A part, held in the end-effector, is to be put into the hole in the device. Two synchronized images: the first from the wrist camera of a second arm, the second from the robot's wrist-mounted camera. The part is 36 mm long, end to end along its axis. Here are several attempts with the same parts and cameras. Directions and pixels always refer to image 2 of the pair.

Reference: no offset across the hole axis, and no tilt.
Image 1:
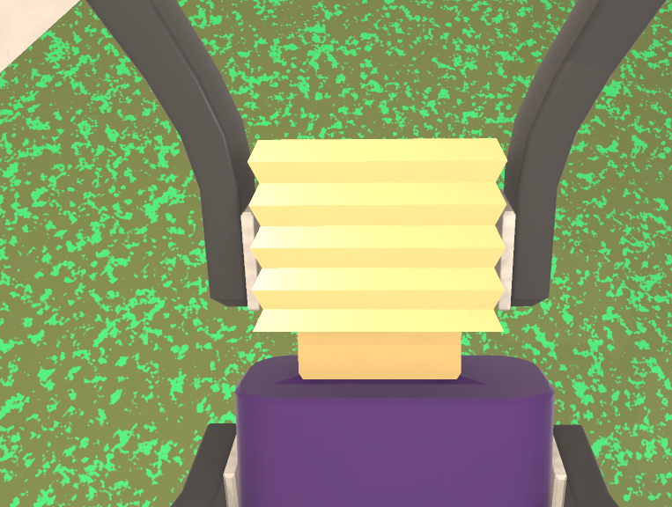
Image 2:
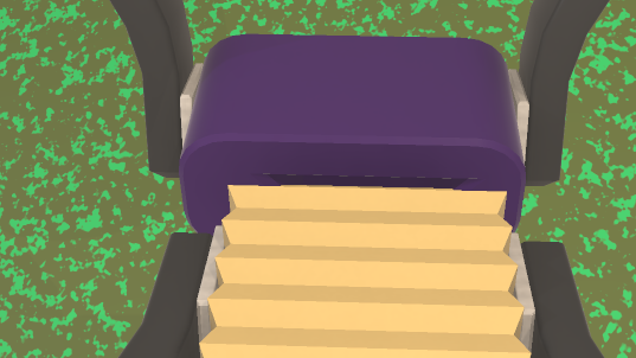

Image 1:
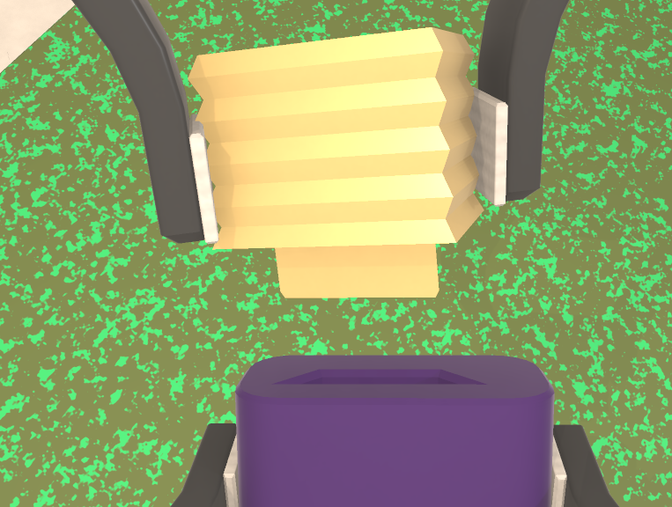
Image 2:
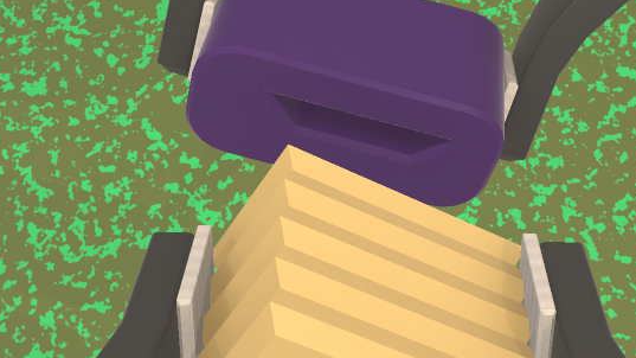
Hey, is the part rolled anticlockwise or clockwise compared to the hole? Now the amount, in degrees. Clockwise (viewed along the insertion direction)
Clockwise, 16 degrees
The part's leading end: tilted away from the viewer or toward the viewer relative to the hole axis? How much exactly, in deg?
Away, 3 degrees
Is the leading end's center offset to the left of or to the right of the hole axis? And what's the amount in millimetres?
Right, 3 mm
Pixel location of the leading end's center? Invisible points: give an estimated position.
(366, 196)
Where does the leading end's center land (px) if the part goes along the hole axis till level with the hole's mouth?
(376, 128)
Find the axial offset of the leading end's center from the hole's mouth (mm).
13 mm

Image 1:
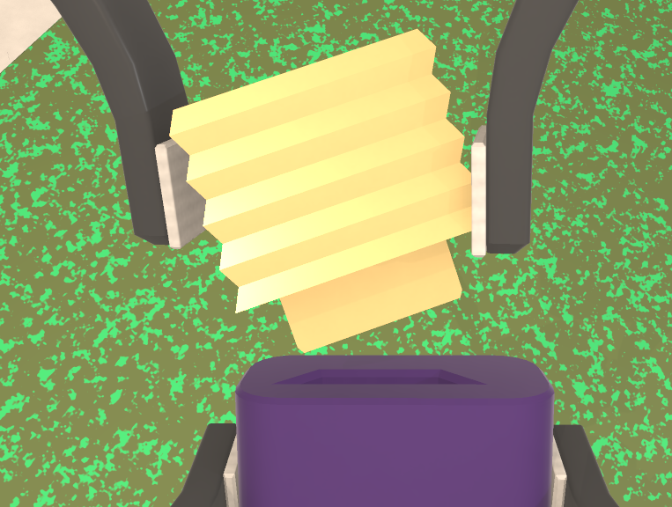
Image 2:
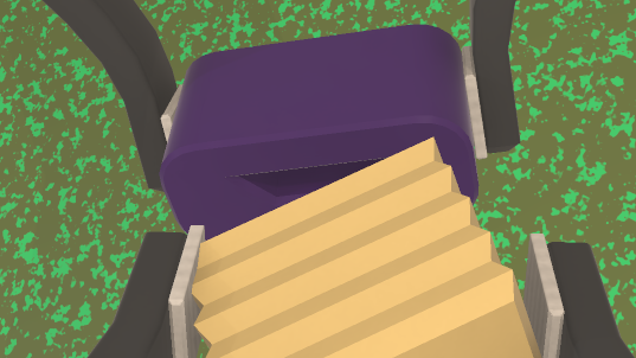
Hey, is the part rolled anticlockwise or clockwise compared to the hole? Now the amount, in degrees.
Anticlockwise, 7 degrees
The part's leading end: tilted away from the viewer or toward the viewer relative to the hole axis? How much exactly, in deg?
Away, 5 degrees
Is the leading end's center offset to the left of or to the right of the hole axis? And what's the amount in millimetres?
Left, 2 mm
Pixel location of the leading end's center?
(316, 202)
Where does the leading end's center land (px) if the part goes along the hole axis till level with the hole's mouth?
(320, 152)
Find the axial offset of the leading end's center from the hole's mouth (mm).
10 mm

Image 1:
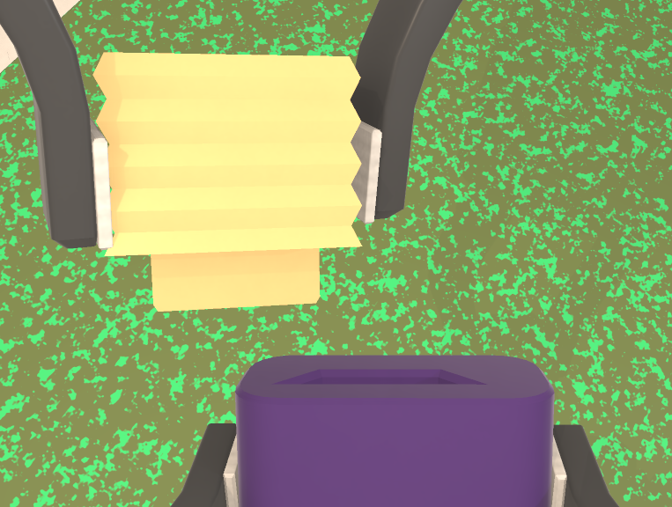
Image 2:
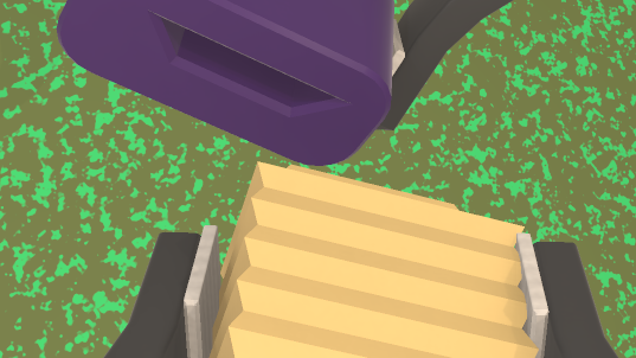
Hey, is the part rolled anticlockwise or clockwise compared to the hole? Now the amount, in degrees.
Anticlockwise, 13 degrees
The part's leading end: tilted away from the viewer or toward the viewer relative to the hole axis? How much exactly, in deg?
0 degrees
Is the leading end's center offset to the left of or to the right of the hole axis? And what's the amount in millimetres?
Right, 20 mm
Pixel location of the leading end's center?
(369, 193)
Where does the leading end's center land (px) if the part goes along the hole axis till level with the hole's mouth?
(372, 135)
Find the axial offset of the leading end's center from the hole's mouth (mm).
11 mm
